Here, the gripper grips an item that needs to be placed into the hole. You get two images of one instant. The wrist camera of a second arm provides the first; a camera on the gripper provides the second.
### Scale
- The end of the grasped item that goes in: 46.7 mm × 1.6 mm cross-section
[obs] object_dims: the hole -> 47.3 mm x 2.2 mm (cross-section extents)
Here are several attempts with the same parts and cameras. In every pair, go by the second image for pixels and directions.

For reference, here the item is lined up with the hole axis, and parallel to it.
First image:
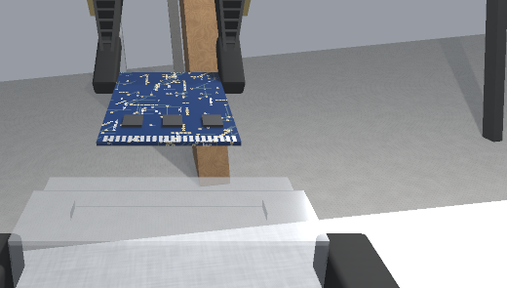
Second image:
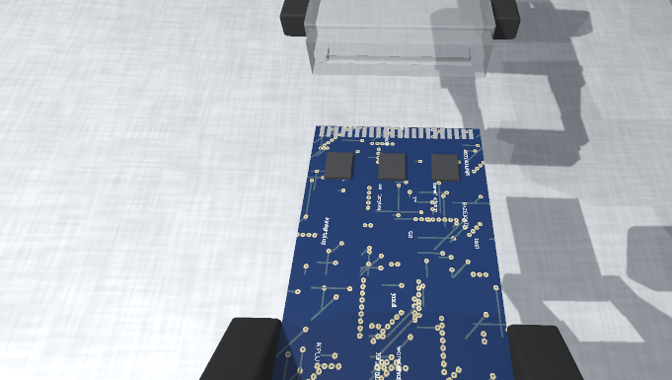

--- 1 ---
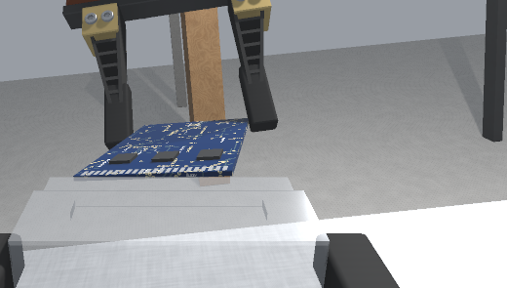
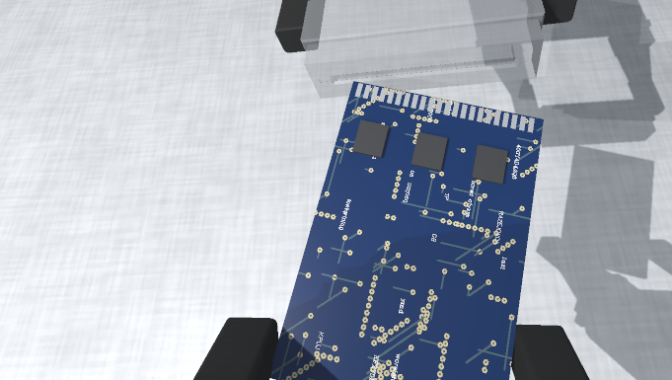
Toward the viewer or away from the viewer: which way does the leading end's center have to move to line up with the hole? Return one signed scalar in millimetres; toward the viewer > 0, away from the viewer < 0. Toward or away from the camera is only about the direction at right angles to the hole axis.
-0.5
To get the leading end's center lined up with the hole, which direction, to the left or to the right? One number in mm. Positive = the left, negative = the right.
5.7
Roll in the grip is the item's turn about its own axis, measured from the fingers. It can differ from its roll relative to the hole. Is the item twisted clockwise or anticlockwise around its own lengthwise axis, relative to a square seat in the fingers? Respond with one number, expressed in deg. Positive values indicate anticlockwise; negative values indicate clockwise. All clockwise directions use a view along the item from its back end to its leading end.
2
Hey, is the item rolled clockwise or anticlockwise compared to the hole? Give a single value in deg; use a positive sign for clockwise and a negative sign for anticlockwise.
9
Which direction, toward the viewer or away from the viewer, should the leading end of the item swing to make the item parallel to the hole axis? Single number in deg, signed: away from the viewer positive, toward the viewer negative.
14
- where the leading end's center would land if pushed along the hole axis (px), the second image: (443, 68)

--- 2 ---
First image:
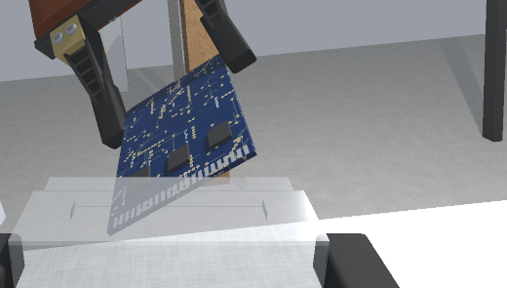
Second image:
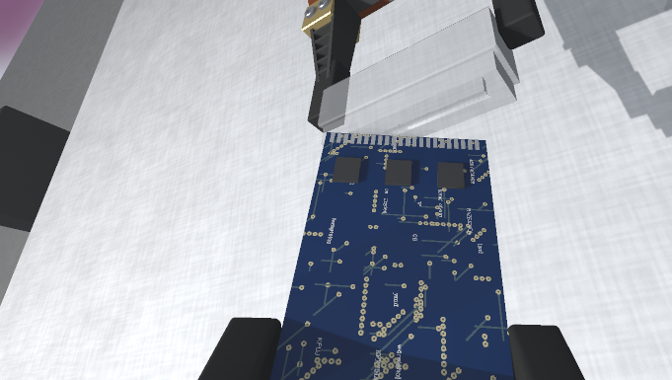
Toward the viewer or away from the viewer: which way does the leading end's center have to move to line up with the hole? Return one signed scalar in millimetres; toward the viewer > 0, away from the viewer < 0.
2.1
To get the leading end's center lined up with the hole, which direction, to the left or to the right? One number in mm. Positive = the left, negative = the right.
-1.8
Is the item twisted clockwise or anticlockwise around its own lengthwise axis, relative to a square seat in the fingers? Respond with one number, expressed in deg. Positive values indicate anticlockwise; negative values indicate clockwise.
0
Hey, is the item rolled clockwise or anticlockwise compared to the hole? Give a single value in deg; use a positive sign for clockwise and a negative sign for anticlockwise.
34
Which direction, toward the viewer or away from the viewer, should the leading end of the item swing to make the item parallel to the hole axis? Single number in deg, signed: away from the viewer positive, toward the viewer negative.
-4
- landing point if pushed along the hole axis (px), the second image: (405, 128)

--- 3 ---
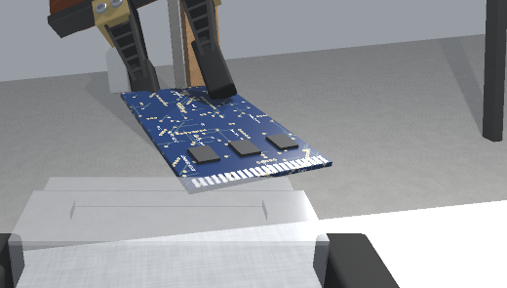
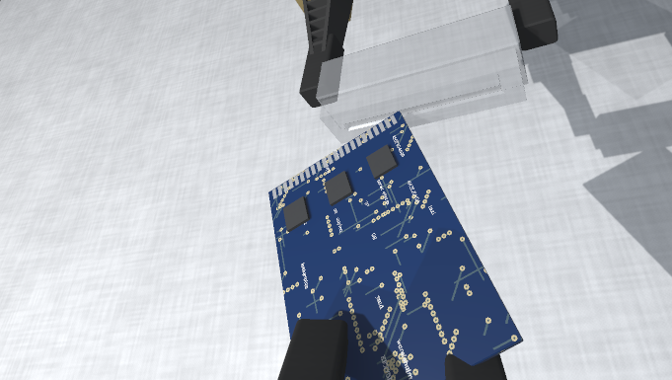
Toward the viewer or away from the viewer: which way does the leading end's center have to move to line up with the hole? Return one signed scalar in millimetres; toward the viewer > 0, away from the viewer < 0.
11.2
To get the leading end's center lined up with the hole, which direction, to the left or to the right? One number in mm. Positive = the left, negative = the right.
-24.6
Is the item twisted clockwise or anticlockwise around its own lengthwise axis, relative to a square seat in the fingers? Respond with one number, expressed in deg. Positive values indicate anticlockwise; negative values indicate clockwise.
27
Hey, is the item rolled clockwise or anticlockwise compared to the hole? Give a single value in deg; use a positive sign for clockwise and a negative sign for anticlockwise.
-3
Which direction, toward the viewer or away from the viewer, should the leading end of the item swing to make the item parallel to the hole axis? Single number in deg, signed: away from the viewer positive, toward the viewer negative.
-10
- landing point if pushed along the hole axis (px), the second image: (336, 128)

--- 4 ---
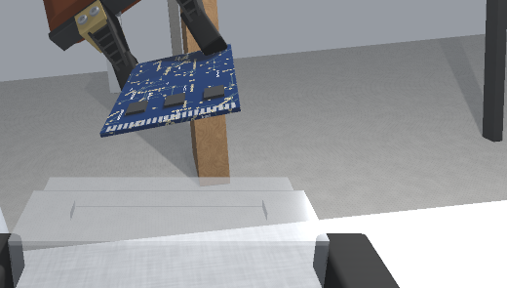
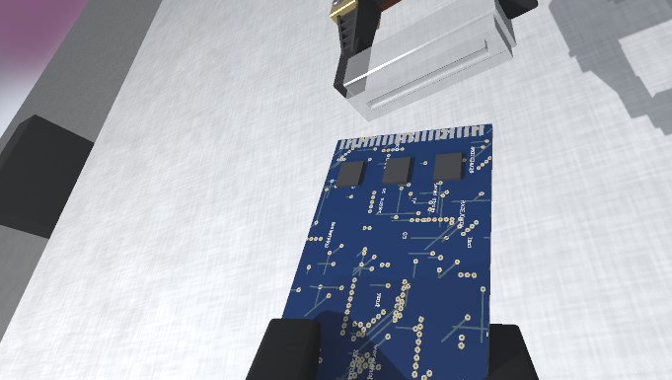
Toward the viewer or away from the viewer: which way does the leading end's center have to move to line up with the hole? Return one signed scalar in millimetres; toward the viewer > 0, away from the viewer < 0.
-5.8
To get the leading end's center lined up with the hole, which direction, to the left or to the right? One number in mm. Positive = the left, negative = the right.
-3.6
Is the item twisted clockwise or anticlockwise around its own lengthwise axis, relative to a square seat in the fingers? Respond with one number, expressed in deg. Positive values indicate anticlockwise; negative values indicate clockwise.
20
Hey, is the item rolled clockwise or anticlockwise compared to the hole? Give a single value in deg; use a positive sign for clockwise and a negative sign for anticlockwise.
15
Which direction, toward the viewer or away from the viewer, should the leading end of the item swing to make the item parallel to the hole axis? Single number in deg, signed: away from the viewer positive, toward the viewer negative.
2
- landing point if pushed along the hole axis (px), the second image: (413, 67)
